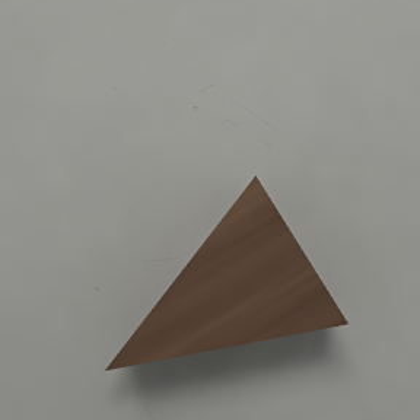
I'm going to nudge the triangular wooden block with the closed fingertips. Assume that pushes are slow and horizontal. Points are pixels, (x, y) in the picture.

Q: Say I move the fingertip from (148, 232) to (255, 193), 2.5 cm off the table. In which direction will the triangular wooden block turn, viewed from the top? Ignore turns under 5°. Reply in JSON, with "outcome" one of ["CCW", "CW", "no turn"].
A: {"outcome": "CW"}
